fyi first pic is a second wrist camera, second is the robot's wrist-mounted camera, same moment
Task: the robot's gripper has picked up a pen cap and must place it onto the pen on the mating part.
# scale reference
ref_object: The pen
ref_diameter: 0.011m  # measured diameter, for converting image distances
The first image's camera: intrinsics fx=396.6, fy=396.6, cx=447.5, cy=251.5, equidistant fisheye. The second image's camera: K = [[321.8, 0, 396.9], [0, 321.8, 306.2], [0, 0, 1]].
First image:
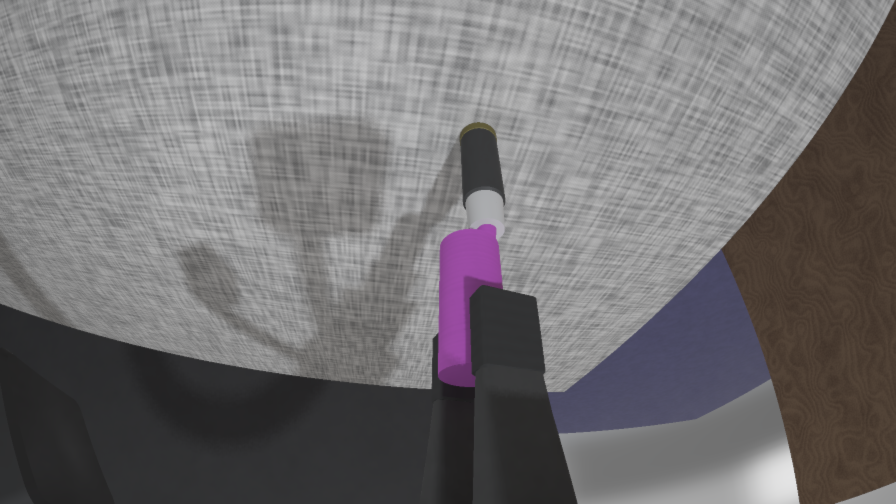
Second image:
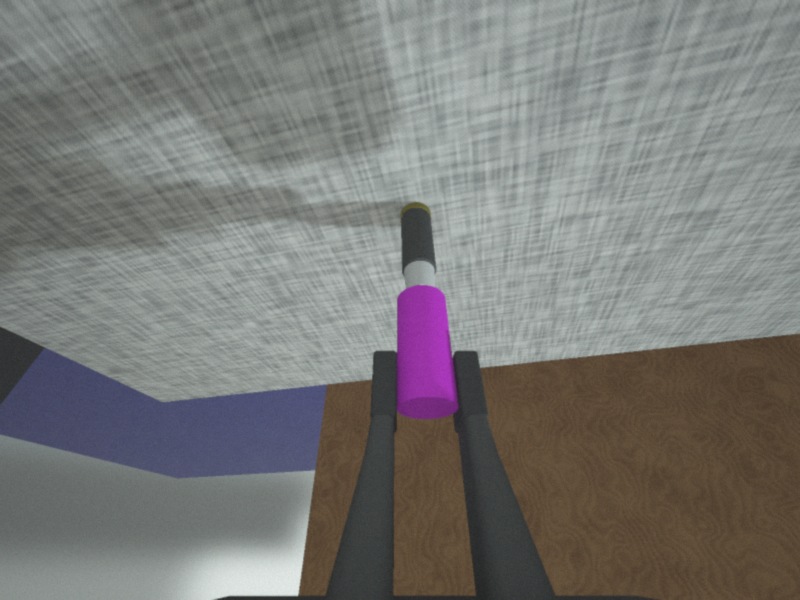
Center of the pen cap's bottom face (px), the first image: (469, 247)
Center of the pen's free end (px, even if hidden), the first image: (488, 250)
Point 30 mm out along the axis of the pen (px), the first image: (496, 356)
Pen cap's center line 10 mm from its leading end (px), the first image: (470, 279)
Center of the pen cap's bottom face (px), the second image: (421, 300)
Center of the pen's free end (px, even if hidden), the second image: (421, 310)
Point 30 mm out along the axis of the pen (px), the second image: (427, 398)
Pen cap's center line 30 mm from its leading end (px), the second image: (426, 390)
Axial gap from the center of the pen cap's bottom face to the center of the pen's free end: 0 mm
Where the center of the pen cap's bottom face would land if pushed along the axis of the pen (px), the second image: (421, 299)
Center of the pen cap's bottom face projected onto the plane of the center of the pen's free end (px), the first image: (469, 246)

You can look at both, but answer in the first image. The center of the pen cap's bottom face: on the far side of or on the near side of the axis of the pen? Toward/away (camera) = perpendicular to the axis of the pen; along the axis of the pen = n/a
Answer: Near side

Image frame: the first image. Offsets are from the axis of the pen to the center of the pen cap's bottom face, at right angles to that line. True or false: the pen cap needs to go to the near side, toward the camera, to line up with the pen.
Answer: False

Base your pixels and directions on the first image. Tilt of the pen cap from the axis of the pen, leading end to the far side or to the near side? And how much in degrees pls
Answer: 0°
